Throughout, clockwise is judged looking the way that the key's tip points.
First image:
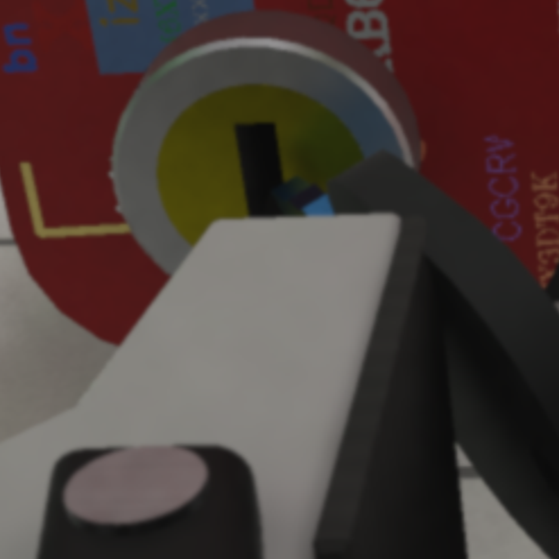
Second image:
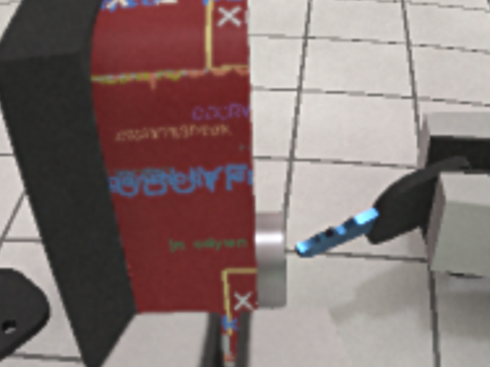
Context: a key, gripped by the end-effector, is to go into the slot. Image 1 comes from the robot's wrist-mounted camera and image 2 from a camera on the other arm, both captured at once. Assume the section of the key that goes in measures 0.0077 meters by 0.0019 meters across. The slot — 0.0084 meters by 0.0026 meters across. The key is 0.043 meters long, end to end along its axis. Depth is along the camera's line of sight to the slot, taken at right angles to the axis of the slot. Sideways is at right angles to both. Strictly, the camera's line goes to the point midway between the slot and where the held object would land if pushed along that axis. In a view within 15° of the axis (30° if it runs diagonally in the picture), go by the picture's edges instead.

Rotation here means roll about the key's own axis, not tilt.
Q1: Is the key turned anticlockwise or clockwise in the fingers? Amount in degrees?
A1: 19° anticlockwise

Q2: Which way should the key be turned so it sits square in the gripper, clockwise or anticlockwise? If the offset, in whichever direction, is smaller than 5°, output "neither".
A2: Clockwise
